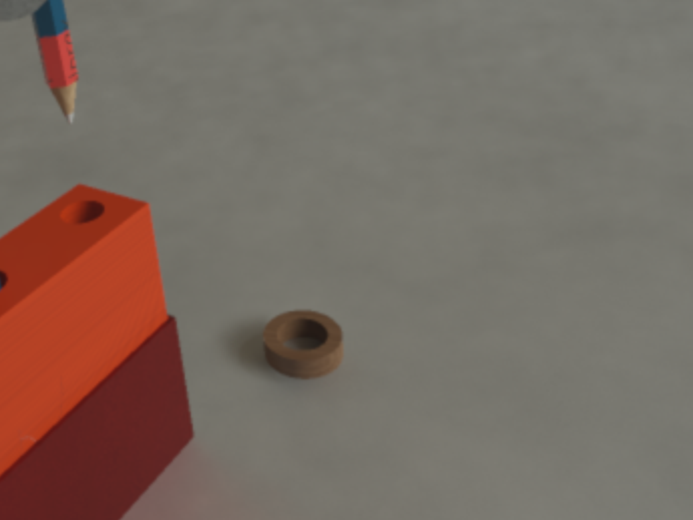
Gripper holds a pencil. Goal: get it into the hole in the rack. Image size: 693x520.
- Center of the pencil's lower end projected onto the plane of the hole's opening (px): (88, 212)
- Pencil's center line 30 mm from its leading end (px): (46, 5)
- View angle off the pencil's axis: 67°
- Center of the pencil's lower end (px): (70, 122)
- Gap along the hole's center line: 26 mm
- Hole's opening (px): (82, 211)
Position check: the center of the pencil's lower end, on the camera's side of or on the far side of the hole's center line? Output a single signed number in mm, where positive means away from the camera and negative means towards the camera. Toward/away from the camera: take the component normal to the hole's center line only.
-1
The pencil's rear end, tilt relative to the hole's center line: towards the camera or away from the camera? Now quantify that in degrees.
0°
